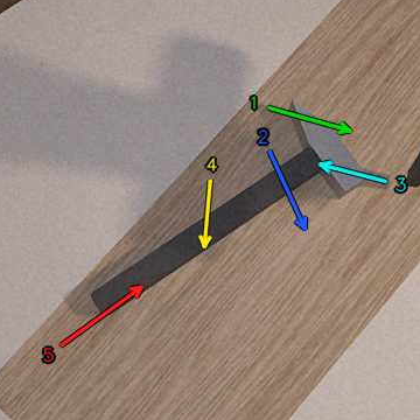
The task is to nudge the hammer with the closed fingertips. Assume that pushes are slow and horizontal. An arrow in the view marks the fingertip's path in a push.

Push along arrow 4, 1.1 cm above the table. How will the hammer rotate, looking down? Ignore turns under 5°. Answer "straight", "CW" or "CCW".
CCW
